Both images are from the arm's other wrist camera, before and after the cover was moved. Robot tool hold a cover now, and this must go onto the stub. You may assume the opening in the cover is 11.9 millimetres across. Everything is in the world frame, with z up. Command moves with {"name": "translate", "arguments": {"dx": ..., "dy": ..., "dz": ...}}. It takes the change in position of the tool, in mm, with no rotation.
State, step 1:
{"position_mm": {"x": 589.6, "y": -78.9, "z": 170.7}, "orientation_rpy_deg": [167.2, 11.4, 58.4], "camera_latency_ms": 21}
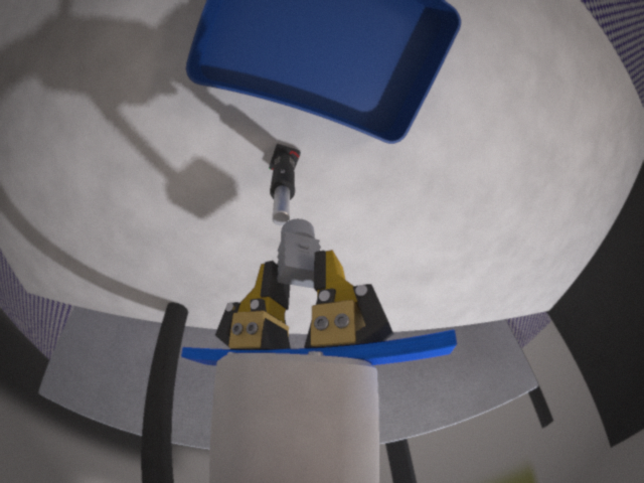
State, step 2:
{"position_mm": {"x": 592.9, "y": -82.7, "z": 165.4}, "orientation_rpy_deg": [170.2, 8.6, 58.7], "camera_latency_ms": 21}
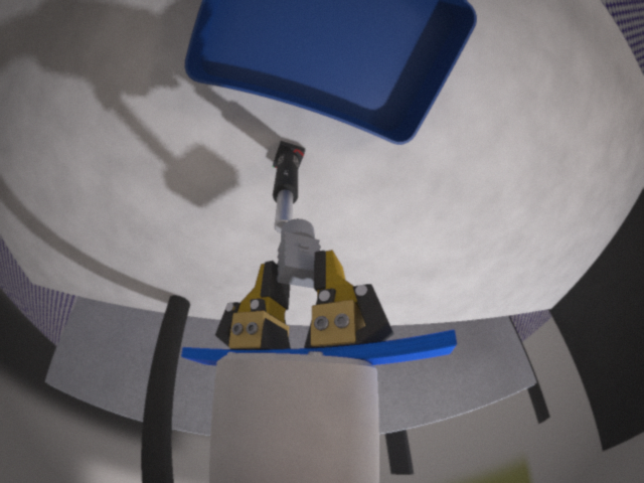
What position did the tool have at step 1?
{"x": 589.6, "y": -78.9, "z": 170.7}
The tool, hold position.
{"name": "translate", "arguments": {"dx": 0.0, "dy": 0.0, "dz": 0.0}}
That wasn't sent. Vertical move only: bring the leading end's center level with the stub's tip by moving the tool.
{"name": "translate", "arguments": {"dx": 0.0, "dy": 0.0, "dz": -7.0}}
